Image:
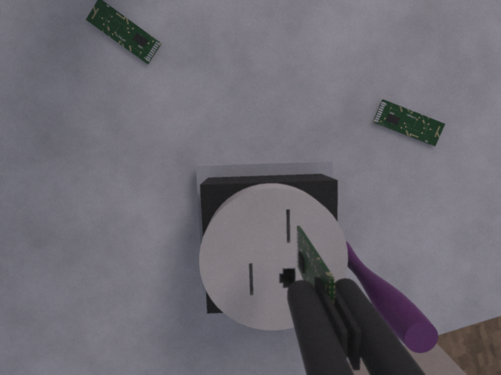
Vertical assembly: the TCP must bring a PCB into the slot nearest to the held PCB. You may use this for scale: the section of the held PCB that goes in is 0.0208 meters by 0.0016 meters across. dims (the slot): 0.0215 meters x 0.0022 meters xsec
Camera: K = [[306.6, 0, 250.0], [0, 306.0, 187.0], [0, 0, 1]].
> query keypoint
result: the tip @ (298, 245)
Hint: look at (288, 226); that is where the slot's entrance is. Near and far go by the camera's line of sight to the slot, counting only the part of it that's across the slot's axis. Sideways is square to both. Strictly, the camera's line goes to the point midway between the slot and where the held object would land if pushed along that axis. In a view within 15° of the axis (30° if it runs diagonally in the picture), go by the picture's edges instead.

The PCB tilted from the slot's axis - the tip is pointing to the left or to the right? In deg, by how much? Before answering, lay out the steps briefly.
Tip at (298, 245)
30 mm back along its center line: (311, 270)
If it were straight, that would be at (311, 270)
The difference has a component of 0.1 px to the left
At about 2.48 px/mm, that's 0.1 / 2.48 = 0.0 mm
Its back end leans asin(0.0 / 30) = 0° that way
=> 0°
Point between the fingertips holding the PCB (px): (321, 291)
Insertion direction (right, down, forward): [-0.02, -0.14, 0.99]
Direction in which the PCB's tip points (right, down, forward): [-0.01, -0.14, 0.99]
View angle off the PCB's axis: 21°
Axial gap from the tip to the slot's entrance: 37.2 mm
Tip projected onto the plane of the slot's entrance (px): (288, 226)
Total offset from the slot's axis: 0.0 mm
